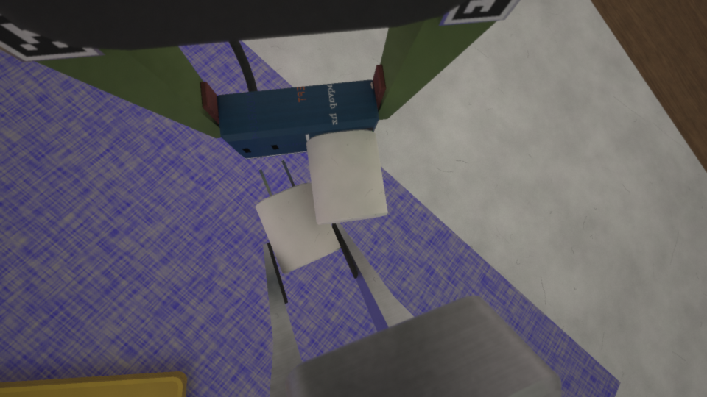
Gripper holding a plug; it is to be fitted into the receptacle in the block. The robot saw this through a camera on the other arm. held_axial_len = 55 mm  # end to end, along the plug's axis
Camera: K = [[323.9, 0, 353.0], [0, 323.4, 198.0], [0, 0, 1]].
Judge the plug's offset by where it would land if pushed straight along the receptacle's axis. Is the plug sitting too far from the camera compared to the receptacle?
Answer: Yes
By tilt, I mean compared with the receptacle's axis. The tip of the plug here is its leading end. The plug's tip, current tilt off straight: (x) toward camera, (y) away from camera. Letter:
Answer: y
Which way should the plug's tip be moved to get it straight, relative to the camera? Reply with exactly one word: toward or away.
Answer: toward
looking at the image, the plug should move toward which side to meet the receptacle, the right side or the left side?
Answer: the left side
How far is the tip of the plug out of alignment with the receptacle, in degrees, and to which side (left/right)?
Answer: 15.4 degrees, left
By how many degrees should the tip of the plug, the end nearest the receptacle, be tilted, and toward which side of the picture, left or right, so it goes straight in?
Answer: 15.4° to the right
